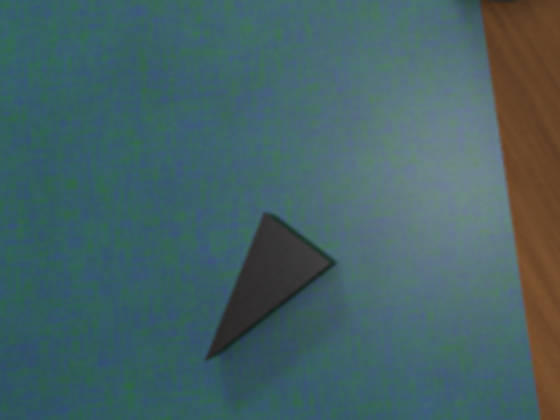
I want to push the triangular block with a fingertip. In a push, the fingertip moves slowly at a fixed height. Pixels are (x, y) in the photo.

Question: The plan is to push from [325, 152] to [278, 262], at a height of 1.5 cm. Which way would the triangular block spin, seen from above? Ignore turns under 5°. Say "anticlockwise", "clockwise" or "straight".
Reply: straight
